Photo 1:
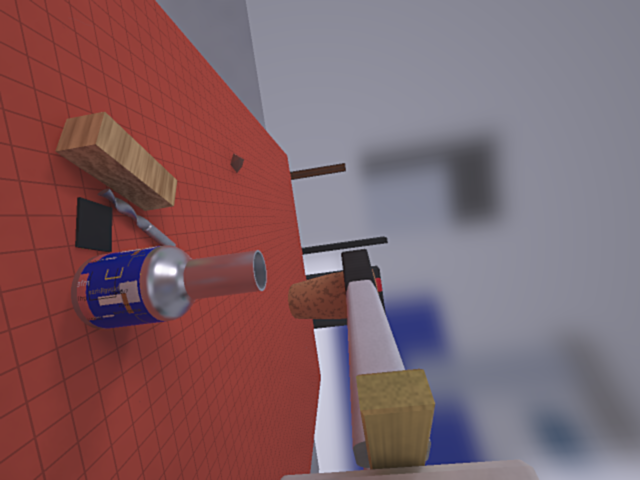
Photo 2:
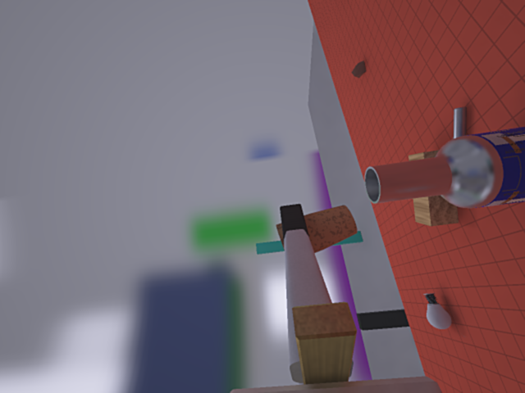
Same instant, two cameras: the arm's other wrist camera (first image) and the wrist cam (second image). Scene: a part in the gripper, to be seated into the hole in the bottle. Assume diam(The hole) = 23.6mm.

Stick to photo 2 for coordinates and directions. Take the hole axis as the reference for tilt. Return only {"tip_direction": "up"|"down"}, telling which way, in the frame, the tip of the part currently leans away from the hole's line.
{"tip_direction": "up"}
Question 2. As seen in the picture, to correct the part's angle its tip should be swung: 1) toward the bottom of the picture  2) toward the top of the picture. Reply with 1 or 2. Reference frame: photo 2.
1
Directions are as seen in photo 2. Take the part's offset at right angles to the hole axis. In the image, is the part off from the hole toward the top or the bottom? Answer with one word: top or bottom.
bottom
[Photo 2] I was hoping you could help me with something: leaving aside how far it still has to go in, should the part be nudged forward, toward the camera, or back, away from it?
back
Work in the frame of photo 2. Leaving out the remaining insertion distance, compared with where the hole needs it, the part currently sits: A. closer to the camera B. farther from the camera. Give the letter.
A
